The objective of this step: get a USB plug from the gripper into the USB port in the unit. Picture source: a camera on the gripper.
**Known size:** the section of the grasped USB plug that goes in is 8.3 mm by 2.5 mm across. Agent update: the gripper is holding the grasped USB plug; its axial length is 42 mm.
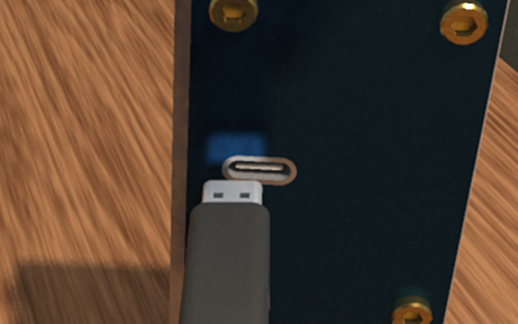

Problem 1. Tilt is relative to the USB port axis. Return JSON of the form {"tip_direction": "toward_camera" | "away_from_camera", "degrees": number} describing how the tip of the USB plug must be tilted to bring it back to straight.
{"tip_direction": "away_from_camera", "degrees": 2}

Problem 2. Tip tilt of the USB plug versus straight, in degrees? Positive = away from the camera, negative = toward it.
-2°

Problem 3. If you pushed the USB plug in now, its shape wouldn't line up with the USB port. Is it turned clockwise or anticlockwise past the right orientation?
It's turned anticlockwise past it.

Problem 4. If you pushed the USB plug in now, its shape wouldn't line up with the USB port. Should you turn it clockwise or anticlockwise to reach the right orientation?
Turn it clockwise.

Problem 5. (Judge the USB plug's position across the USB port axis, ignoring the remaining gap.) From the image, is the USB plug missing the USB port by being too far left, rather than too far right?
Yes

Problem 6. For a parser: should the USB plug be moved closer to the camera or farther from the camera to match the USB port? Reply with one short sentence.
It should be moved closer to the camera.

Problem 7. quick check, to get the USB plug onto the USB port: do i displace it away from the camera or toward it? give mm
toward the camera, 1.4 mm

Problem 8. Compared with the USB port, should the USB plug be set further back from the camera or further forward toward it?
Further forward
